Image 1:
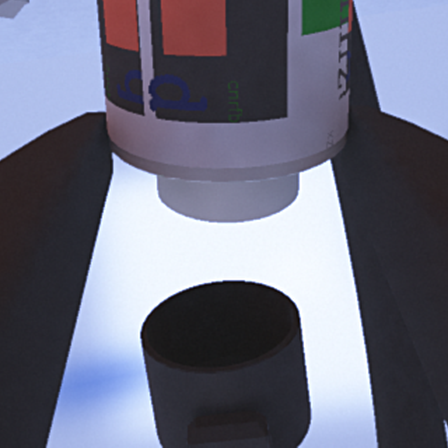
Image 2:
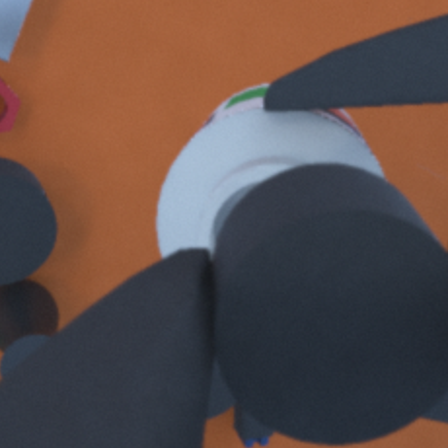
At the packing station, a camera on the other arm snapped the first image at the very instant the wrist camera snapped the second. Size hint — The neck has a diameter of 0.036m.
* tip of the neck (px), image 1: (227, 189)
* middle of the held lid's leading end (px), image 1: (219, 320)
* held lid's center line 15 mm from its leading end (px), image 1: (226, 371)
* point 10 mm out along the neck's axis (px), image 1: (228, 224)
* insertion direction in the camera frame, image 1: [-0.04, -0.95, -0.30]
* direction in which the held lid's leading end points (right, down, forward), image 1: [-0.14, -0.97, -0.20]
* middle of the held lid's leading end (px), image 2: (321, 267)
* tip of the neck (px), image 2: (274, 243)
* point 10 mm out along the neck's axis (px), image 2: (273, 255)
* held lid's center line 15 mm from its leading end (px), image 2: (332, 300)
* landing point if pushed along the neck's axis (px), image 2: (316, 227)
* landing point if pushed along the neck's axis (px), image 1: (216, 207)

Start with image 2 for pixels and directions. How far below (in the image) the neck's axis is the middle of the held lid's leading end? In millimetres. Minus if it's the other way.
-4

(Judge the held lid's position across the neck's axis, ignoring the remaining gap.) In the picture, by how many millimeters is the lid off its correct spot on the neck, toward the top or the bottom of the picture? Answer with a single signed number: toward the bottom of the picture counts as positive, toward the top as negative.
-4 mm

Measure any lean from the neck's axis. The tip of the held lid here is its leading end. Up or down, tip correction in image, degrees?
Down 5°

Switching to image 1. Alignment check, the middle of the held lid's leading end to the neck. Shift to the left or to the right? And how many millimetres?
right, 3 mm

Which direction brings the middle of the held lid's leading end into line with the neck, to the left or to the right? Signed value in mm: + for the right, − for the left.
+3
